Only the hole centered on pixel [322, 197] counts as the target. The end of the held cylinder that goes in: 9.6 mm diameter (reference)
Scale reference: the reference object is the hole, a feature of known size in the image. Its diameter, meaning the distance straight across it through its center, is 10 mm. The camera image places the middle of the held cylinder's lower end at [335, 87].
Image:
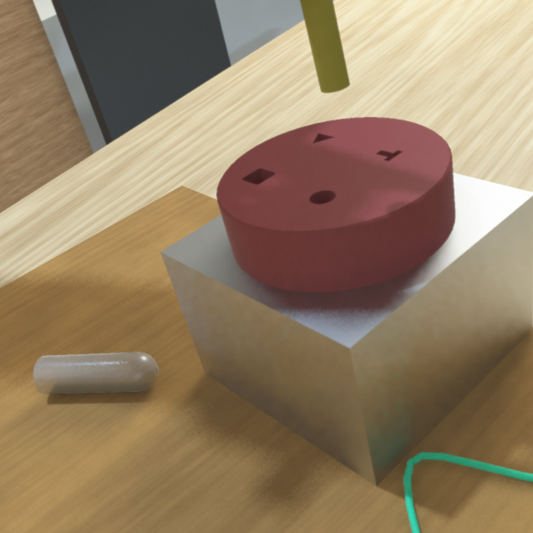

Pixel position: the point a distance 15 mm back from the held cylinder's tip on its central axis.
[325, 40]

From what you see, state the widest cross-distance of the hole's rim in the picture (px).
27

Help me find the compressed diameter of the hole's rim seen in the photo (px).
13

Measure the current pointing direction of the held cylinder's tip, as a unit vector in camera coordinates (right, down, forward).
[0.24, 0.81, 0.53]

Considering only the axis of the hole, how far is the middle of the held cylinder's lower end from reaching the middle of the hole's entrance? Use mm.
42.3 mm

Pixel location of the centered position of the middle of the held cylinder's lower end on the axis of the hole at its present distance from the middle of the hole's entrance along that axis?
[301, 85]

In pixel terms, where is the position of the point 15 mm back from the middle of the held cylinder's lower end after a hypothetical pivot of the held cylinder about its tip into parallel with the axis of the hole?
[327, 40]

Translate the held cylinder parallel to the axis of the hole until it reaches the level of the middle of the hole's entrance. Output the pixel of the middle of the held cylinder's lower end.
[353, 201]

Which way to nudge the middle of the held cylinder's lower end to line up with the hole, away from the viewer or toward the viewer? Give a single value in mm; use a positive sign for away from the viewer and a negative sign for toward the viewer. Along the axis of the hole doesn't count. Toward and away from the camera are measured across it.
7.6

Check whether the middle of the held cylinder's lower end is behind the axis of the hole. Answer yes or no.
No

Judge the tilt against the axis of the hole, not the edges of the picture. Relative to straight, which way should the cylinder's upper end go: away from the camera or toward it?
Its upper end should go toward the camera.

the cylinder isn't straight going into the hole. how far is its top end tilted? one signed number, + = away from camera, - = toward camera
+4°

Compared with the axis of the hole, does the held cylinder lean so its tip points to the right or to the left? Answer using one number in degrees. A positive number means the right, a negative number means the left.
3

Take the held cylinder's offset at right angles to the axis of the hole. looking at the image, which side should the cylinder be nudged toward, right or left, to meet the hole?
left

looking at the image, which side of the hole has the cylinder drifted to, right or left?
right
